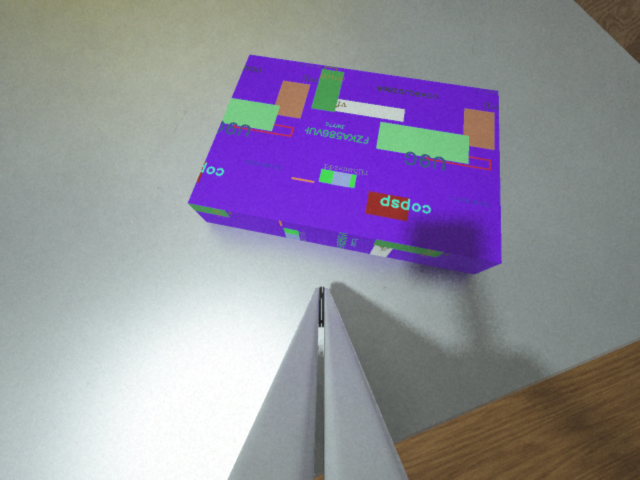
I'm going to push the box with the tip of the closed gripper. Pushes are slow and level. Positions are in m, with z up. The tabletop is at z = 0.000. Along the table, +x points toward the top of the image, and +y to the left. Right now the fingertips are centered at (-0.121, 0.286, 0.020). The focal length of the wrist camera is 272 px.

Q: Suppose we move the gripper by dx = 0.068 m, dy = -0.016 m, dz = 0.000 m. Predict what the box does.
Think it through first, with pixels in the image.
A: The push goes from (322, 293) to (347, 180).
In the image, it goes mostly up.
The center of mass is at (353, 156). Projected to the push's height, it's at (354, 149).
The push's line passes through the center of mass.
Pushing up, through the center of mass, slides it with almost no turn.
Answer: It slides along with almost no turn.
